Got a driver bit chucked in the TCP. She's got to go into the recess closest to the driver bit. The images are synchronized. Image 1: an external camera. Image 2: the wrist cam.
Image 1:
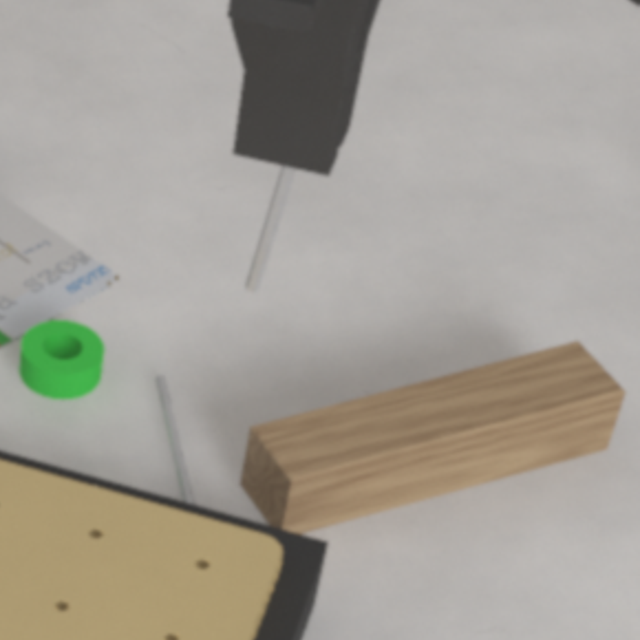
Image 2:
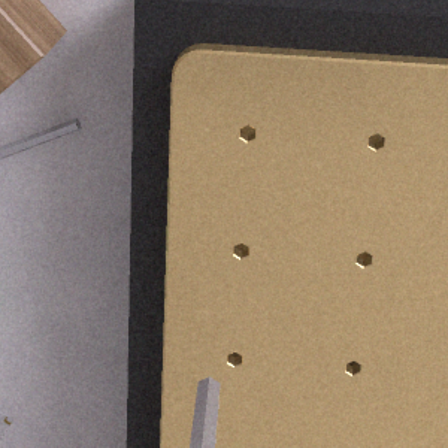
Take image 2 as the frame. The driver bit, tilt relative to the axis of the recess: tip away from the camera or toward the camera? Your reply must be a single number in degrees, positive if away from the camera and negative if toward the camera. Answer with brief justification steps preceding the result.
If it were straight, the driver bit would be seen about 36° from end-on
It's seen about 30° from end-on
Its tail end leans 36 - 30 = 6° toward the camera, so its tip points away from the camera
Answer: 6
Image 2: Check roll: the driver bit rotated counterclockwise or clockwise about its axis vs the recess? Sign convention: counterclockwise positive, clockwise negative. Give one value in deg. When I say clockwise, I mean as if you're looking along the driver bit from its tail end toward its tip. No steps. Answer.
0
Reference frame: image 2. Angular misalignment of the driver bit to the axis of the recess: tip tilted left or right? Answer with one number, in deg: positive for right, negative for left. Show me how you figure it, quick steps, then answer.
Tip at (208, 387)
10 mm back along its center line: (203, 433)
If it were straight, that would be at (202, 441)
The difference has a component of 1.0 px right
At about 8.79 px/mm, that's 1.0 / 8.79 = 0.1 mm
Its tail end leans asin(0.1 / 10) = 1° that way, so its tip points left
Answer: -1
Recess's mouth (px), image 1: (202, 563)
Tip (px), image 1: (251, 288)
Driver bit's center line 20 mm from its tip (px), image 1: (272, 222)
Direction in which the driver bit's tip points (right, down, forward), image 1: [-0.06, 0.68, 0.73]
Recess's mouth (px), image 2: (247, 133)
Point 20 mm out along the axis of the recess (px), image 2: (243, 170)
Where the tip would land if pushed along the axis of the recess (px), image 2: (241, 132)
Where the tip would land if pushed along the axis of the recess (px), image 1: (204, 560)
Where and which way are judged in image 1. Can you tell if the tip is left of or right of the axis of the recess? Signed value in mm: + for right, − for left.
0.4
